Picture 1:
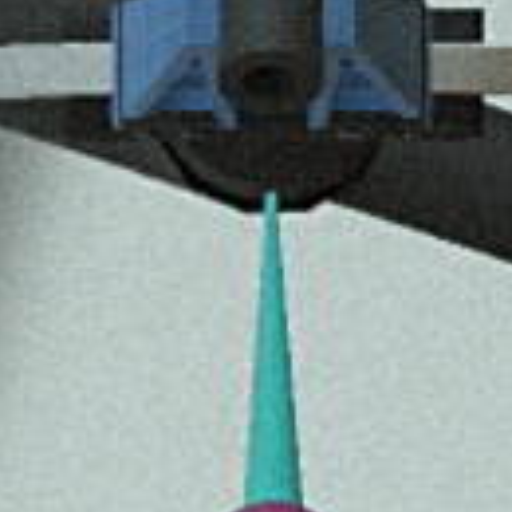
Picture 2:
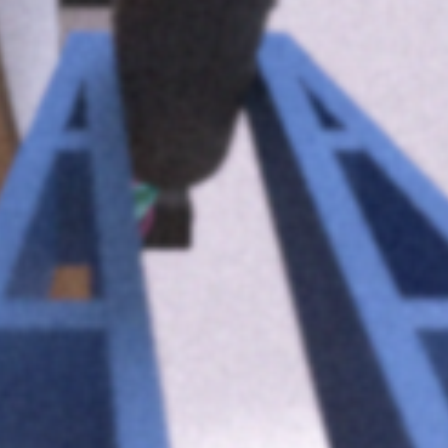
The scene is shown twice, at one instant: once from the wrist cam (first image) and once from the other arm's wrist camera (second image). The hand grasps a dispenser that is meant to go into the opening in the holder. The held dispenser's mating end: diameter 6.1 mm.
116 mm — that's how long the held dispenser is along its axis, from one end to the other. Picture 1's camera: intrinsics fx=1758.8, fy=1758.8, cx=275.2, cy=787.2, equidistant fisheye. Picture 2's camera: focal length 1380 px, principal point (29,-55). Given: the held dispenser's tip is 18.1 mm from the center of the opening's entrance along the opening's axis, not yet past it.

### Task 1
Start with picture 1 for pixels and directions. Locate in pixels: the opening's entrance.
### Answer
(270,82)
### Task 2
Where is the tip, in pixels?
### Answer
(271,196)
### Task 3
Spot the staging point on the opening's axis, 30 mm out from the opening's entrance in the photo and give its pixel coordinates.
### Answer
(270,287)
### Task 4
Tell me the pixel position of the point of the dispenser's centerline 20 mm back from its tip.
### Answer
(271,304)
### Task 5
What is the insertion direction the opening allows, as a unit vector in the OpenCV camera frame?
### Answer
[0.00, -0.96, 0.26]
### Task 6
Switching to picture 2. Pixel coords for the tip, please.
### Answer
(153,189)
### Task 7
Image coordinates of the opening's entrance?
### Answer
(168,131)
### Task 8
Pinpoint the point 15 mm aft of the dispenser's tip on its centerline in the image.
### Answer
(142,197)
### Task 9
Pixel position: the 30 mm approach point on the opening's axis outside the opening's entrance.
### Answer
(147,238)
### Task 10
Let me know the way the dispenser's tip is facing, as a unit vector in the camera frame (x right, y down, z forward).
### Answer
[0.01, -0.23, -0.97]
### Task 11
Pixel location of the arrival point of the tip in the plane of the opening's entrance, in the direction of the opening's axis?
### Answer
(166,120)
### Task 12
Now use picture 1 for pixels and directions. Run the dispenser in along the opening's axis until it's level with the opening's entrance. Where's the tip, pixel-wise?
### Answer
(271,76)
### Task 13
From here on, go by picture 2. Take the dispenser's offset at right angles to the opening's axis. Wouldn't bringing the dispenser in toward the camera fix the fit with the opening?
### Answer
Yes
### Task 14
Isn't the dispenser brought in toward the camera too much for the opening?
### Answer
No
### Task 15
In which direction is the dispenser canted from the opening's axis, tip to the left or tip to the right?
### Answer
Right
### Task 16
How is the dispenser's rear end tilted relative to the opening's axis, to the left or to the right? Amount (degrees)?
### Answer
4.6° left
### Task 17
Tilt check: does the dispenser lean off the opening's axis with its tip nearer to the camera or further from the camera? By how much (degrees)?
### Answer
18.8° nearer
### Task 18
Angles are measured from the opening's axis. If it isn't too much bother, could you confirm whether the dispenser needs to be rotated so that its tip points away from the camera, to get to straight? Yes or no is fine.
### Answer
Yes
